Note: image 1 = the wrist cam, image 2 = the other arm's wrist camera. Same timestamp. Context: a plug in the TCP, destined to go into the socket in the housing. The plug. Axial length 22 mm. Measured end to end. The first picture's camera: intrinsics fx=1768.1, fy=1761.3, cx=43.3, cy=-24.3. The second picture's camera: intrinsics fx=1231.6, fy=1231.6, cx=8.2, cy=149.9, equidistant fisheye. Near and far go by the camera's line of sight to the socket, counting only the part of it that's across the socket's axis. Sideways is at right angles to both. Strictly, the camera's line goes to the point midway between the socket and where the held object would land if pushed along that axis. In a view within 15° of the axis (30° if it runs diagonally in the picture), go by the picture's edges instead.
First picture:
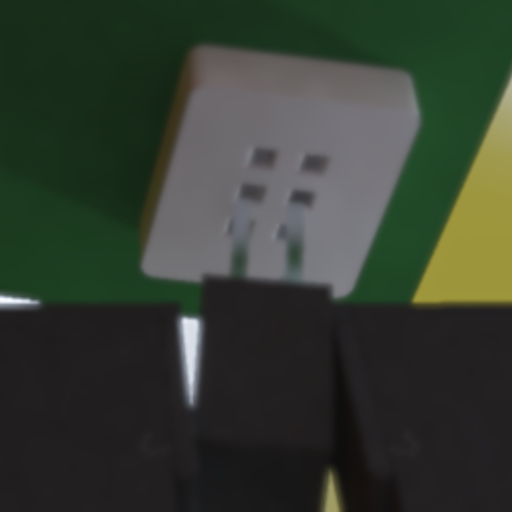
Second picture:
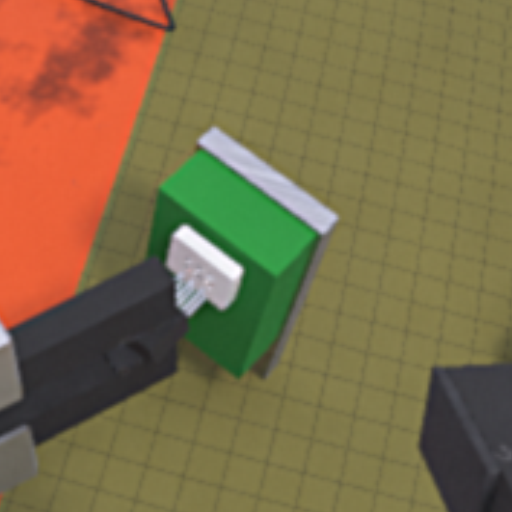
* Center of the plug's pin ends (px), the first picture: (265, 243)
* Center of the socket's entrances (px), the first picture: (275, 197)
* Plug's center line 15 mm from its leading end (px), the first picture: (258, 420)
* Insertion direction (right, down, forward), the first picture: [0.01, -0.63, 0.77]
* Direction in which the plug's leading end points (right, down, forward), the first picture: [0.13, -0.60, 0.79]
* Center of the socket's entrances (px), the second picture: (198, 272)
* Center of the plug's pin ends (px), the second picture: (193, 285)
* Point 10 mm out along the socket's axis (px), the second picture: (173, 298)
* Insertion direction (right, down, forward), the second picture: [0.70, -0.57, 0.43]
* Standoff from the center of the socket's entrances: 3 mm
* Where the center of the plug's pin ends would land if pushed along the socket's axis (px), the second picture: (202, 277)
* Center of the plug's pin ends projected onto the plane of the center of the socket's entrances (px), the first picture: (261, 208)
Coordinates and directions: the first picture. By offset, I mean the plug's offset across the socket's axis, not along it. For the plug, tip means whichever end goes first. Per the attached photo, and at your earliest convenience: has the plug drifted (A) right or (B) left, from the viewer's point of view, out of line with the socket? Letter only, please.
B
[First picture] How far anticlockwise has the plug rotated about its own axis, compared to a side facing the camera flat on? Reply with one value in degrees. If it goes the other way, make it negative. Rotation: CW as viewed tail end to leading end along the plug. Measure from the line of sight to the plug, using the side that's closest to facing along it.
-2
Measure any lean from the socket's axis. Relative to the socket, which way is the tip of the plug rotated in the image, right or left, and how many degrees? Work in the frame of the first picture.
Right, 6 degrees
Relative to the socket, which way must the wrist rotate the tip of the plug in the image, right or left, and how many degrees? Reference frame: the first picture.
Left, 6 degrees
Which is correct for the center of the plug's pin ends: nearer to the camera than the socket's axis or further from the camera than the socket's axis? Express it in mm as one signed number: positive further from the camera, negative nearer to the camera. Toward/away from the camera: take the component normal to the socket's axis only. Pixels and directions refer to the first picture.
1
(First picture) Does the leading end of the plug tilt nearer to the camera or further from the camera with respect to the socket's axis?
Further
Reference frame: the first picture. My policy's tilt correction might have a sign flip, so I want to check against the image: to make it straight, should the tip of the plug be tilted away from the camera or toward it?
The tip should be tilted toward the camera.
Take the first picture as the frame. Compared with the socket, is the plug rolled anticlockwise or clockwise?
Anticlockwise
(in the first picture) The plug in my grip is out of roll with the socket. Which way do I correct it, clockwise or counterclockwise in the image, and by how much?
Clockwise, by 10°.
